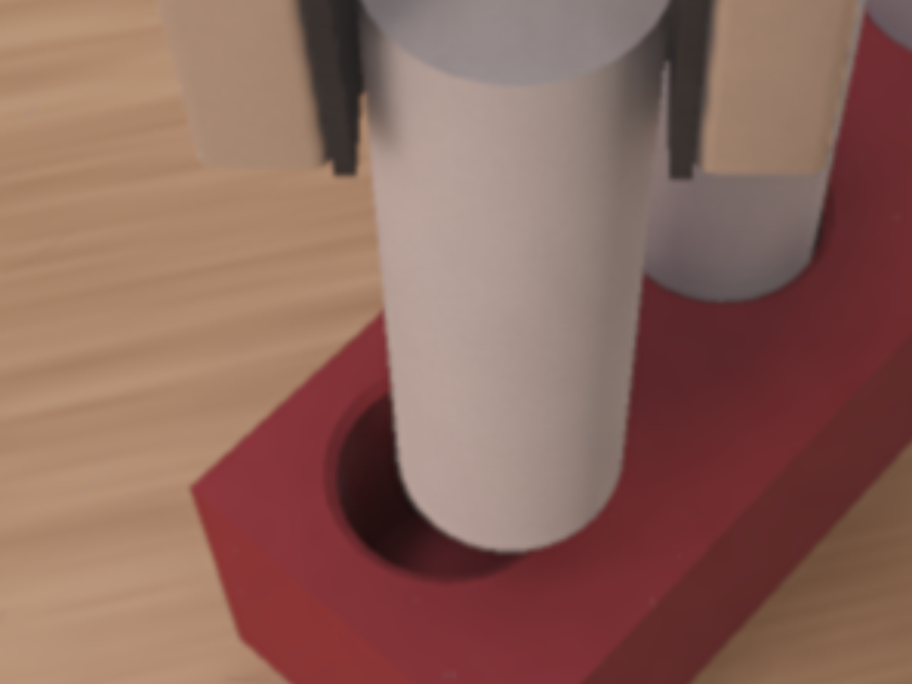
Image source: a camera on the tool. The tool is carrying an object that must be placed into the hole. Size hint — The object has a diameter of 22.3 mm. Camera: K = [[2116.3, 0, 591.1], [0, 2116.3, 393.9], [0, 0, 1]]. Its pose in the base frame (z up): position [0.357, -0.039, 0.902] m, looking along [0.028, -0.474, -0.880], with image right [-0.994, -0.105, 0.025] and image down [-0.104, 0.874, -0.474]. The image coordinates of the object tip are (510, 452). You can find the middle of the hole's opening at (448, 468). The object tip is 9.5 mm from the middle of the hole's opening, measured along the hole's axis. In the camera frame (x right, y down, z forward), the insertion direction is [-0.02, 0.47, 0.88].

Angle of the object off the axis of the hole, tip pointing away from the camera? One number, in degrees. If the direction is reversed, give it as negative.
0.1

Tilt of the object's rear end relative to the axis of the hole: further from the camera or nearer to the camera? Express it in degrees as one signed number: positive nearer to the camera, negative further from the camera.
0.1

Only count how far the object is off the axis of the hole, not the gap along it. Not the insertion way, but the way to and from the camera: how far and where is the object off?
3.3 mm too close to the camera

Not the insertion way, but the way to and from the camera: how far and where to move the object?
3.3 mm farther from the camera

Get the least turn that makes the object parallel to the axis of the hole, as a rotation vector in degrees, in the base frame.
[0, 1, 0]

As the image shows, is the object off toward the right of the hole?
Yes

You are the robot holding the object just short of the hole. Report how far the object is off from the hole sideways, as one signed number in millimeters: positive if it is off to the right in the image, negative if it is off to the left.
+6.5 mm

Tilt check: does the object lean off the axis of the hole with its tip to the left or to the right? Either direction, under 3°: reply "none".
none

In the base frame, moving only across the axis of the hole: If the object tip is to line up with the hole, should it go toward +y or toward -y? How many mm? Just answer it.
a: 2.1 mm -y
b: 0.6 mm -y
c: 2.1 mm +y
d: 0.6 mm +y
a

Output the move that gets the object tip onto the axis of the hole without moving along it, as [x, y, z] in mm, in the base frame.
[7.0, -2.1, 0.0]

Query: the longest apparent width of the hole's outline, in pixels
226 px

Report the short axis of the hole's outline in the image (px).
201 px

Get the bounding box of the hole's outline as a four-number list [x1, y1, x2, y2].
[335, 370, 560, 572]

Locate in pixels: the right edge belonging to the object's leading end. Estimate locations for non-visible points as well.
(610, 448)

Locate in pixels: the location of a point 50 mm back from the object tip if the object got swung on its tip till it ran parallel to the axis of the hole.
(505, 169)

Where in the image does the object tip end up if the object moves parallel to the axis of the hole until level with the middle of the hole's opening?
(511, 493)
